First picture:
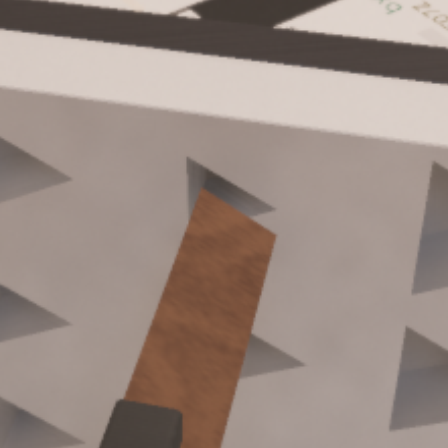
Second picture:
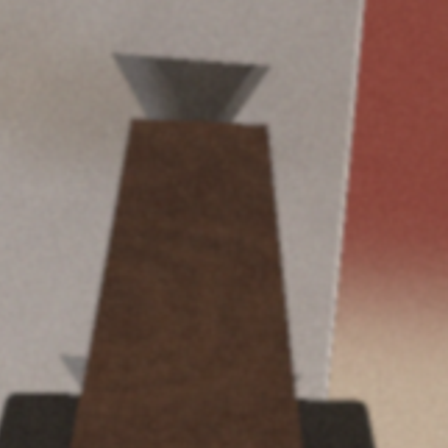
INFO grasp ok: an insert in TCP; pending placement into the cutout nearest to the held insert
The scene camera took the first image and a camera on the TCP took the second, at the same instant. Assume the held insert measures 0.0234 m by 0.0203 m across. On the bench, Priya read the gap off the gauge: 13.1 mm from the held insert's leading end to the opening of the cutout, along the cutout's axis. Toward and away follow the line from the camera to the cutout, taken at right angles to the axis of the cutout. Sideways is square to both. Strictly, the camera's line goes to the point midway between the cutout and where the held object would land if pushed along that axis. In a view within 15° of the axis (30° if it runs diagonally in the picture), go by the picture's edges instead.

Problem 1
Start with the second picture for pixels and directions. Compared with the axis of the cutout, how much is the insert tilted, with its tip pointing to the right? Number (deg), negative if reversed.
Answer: -6
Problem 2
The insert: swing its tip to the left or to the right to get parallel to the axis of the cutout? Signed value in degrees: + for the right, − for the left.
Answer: 6
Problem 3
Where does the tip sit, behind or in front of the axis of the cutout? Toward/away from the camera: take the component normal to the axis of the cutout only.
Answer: Behind
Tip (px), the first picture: [225, 227]
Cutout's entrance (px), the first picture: [217, 200]
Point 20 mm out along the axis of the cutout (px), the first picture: [201, 251]
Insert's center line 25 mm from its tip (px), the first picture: [205, 288]
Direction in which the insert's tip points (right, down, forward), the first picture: [0.24, -0.54, 0.80]
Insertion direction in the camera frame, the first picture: [0.24, -0.63, 0.74]
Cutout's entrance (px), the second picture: [189, 103]
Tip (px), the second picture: [198, 157]
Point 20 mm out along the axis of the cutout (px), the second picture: [174, 143]
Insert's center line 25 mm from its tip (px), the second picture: [196, 219]
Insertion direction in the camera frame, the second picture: [0.03, -0.42, 0.91]
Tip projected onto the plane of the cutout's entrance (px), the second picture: [207, 131]
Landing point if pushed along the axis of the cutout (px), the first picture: [235, 194]
